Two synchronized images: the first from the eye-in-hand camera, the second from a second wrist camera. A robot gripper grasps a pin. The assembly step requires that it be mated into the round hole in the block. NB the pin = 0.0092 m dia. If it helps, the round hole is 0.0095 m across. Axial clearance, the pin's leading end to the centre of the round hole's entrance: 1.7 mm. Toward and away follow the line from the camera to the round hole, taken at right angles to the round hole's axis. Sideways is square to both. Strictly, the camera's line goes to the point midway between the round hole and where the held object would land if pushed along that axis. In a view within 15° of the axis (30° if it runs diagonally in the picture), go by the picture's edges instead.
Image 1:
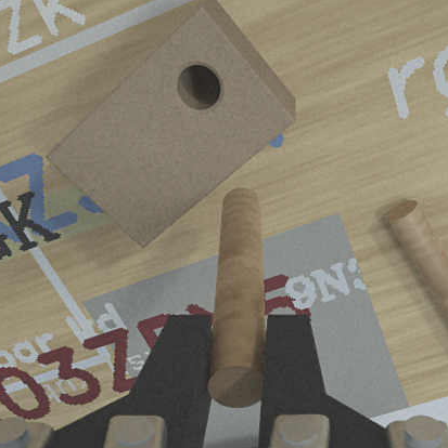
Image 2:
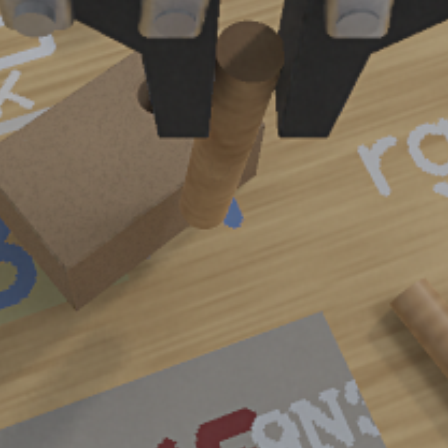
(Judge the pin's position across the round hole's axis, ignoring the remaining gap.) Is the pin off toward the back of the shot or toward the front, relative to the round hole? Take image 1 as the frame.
Toward the back
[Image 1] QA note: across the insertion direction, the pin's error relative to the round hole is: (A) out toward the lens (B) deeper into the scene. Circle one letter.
B
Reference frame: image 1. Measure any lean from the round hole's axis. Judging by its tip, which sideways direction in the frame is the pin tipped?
Left
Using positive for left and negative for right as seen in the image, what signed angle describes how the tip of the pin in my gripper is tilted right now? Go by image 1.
5°
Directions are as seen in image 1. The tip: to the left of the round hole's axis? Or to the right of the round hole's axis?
right
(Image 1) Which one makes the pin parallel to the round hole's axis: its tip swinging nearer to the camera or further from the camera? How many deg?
4 degrees further
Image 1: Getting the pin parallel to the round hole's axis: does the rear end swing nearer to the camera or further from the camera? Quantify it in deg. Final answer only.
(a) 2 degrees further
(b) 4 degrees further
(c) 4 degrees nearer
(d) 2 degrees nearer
c
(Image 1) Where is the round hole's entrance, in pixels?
(198, 88)
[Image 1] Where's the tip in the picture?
(241, 205)
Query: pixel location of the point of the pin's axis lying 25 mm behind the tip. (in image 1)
(240, 261)
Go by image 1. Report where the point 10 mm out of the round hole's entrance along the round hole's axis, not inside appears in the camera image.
(191, 98)
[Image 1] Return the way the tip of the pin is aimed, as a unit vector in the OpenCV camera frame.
[-0.07, -0.60, 0.80]
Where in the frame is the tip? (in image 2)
(203, 206)
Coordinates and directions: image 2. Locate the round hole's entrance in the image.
(160, 92)
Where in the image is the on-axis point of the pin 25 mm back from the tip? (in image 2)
(218, 156)
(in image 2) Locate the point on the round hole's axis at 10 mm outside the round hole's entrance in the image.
(160, 66)
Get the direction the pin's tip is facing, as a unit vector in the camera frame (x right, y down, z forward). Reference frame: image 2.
[-0.06, 0.39, 0.92]
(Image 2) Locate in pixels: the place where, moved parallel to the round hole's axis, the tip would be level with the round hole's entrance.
(203, 210)
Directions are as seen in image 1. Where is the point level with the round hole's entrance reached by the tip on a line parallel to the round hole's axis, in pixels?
(242, 202)
